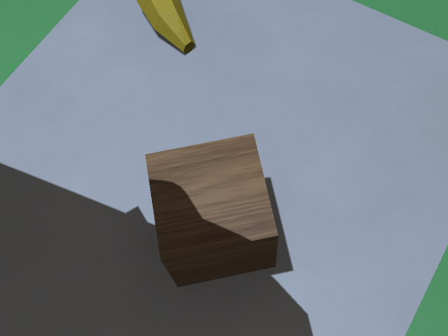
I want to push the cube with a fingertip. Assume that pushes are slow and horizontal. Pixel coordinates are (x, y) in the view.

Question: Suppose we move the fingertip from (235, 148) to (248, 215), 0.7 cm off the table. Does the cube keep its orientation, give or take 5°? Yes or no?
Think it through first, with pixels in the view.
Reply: In the view, it goes mostly down.
The center of mass is at (214, 213). Projected to the push's height, it's at (217, 226).
The push's line passes right of the center of mass.
Pushing down, right of the center of mass, turns it clockwise.
Answer: No
